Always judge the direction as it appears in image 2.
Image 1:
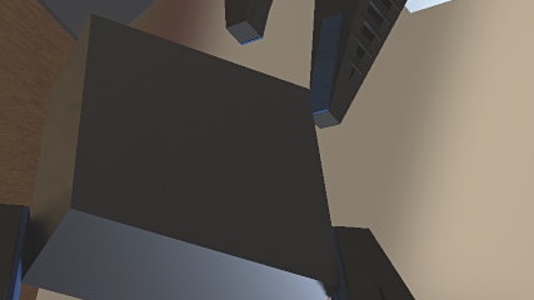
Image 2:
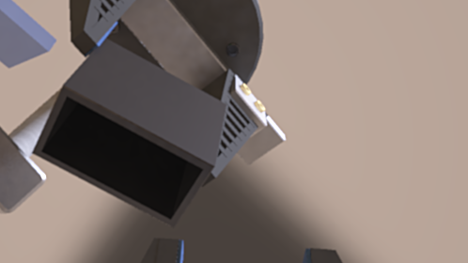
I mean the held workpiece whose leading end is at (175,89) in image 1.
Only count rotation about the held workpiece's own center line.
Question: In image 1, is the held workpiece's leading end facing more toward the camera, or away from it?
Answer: away

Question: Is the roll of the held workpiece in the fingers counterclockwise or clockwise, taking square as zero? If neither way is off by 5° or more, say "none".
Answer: counterclockwise
